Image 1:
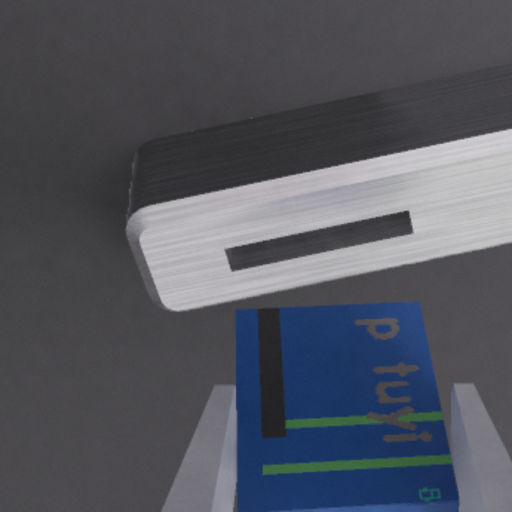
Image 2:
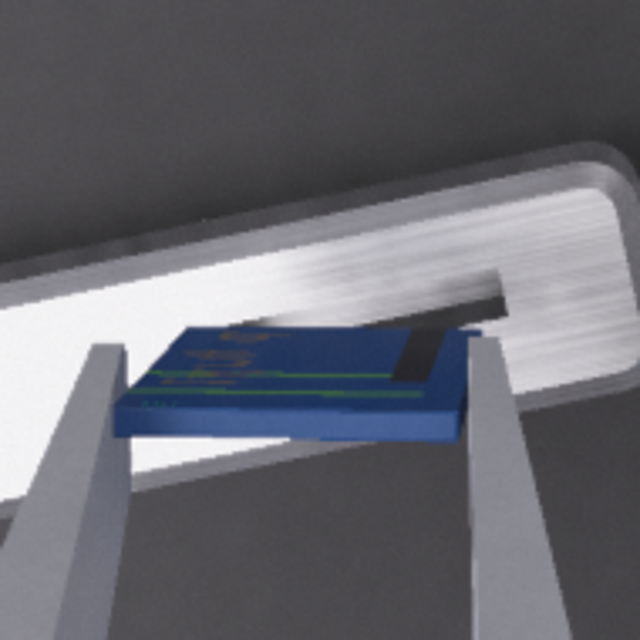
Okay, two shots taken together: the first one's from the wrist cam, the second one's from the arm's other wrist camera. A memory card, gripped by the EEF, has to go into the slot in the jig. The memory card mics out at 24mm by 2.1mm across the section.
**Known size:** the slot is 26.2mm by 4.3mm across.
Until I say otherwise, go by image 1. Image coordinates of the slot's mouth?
(319, 241)
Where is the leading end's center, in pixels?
(327, 310)
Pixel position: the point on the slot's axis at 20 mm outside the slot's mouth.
(330, 343)
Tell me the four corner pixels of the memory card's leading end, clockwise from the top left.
(235, 308), (419, 300), (418, 312), (235, 320)
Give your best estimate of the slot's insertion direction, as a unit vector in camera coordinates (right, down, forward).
[-0.09, -0.51, 0.85]
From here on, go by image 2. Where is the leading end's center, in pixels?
(334, 339)
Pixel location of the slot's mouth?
(353, 323)
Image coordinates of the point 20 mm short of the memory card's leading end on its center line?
(304, 389)
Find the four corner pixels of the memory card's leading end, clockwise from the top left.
(186, 324), (483, 328), (483, 355), (186, 351)
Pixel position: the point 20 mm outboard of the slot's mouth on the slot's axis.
(327, 369)
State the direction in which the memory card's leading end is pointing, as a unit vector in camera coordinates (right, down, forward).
[0.07, 0.04, 1.00]
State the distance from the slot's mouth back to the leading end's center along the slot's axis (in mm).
13.0
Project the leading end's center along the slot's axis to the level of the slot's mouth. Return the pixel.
(350, 312)
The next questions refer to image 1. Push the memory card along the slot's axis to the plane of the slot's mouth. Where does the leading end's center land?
(321, 246)
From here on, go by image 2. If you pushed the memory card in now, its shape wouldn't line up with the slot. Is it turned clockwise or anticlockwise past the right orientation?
It's turned clockwise past it.
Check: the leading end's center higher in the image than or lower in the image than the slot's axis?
higher
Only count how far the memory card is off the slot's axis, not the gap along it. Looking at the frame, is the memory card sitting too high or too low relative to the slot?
Too high
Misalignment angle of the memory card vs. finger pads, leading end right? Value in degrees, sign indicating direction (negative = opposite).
4
